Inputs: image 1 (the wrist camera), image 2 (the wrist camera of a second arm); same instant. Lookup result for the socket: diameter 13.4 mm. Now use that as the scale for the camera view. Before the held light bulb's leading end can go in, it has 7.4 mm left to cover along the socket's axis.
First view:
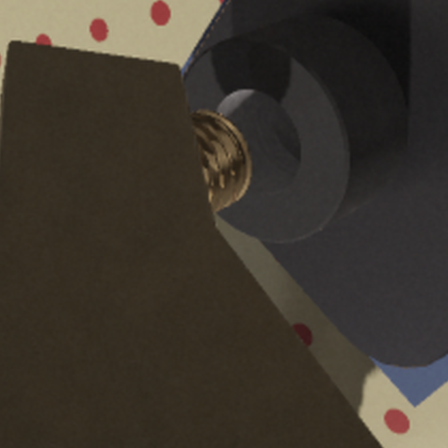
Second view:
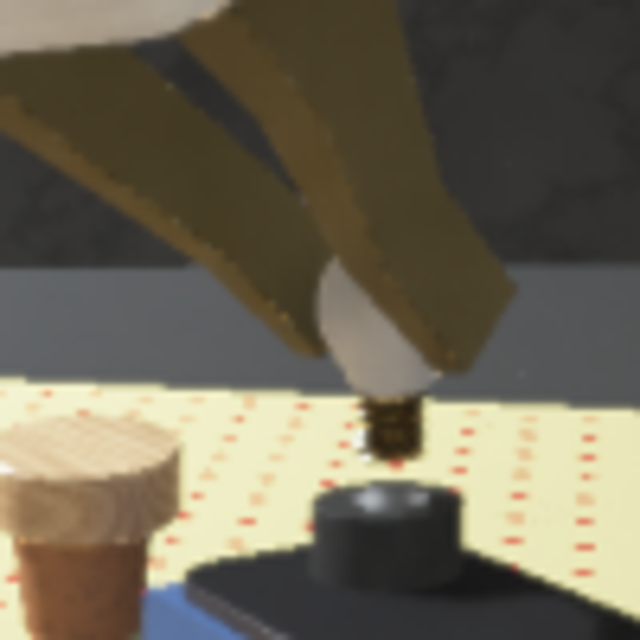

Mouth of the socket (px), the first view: (255, 143)
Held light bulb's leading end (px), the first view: (214, 157)
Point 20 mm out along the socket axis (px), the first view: (144, 193)
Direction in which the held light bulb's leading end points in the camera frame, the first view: [0.72, -0.32, 0.62]
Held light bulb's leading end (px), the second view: (390, 456)
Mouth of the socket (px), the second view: (386, 498)
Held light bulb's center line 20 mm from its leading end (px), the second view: (392, 341)
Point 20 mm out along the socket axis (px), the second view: (388, 385)
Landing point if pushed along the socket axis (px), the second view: (389, 498)
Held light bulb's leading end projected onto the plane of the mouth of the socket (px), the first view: (253, 139)
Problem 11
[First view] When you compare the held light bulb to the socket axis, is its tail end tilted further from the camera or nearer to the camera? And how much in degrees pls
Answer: 0 deg
